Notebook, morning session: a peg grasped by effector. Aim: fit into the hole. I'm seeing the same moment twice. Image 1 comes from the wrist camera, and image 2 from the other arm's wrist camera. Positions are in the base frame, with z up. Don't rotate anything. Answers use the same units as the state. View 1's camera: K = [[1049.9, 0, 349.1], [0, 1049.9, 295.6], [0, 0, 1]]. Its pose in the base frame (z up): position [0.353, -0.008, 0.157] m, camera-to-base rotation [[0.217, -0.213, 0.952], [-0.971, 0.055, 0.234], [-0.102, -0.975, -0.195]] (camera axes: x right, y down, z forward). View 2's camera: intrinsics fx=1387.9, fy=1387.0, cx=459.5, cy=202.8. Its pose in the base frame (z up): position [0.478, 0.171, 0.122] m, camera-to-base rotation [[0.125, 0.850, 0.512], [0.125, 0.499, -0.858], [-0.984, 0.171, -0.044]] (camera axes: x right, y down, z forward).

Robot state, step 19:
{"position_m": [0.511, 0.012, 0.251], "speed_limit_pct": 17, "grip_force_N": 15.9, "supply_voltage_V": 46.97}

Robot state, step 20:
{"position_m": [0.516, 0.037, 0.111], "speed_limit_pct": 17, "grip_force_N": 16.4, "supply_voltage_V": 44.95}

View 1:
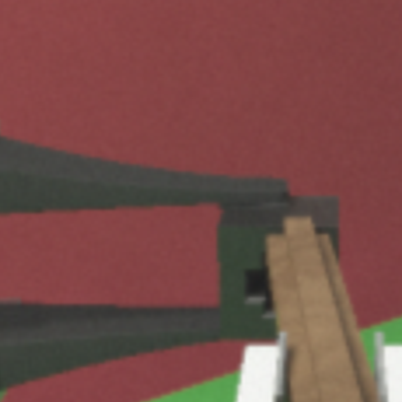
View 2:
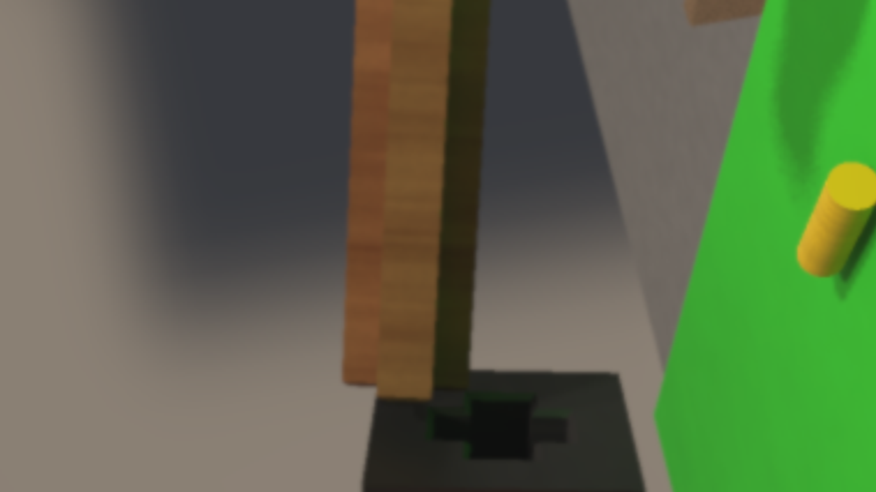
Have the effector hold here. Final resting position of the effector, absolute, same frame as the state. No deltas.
[0.516, 0.037, 0.111]

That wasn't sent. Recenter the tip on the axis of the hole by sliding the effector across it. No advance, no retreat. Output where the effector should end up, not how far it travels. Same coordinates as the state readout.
[0.516, 0.043, 0.102]

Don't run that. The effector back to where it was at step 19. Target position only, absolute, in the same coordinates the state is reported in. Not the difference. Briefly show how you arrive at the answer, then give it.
Now at [0.516, 0.037, 0.111]
Move by [-0.005, -0.025, 0.140]
x: 0.516 - 0.005 = 0.511
y: 0.037 - 0.025 = 0.012
z: 0.111 + 0.140 = 0.251
Answer: [0.511, 0.012, 0.251]
